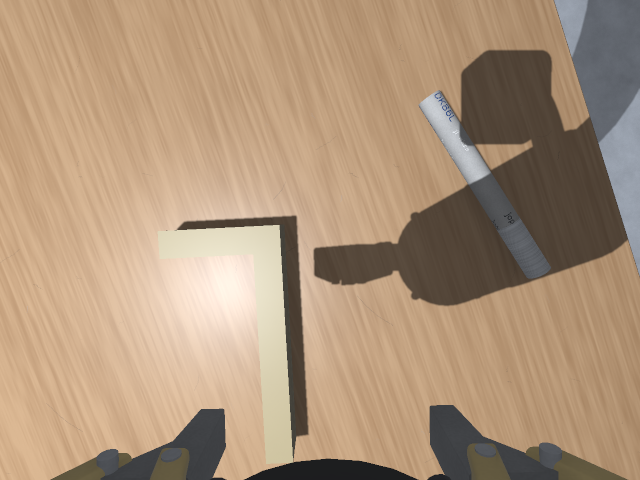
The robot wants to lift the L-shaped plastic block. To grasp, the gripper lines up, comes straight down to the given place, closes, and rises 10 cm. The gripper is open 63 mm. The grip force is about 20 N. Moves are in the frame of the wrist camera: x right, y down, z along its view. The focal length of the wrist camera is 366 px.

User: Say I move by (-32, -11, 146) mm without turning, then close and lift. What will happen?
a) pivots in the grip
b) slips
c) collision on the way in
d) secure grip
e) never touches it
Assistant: d

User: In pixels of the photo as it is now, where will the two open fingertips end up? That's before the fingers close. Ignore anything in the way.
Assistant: (233, 306) and (322, 305)

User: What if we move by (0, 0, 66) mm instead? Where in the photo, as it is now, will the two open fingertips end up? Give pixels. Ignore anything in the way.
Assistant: (260, 359) and (389, 357)
